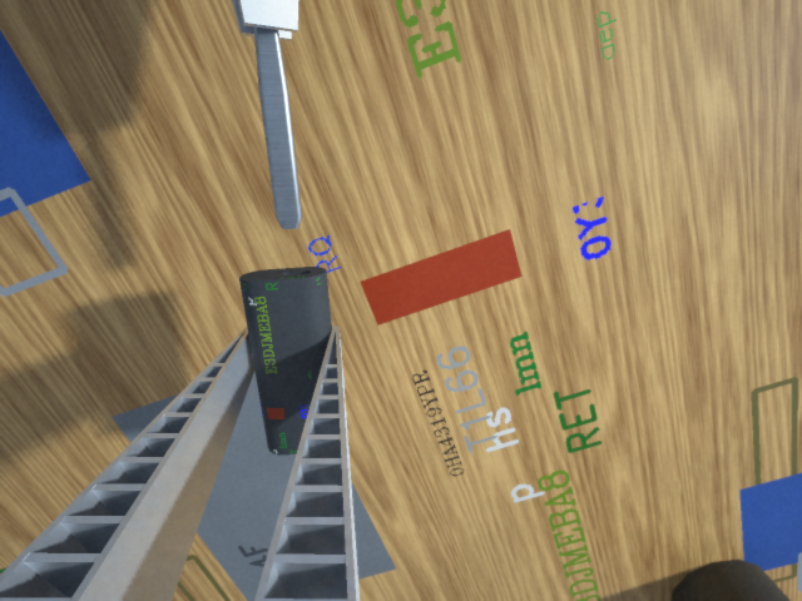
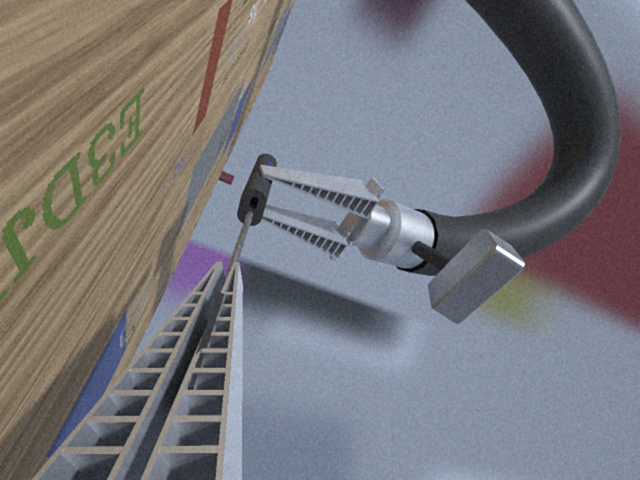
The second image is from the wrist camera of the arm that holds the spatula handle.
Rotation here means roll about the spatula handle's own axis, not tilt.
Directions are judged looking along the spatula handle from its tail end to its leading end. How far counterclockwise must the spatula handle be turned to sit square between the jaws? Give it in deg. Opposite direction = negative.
19
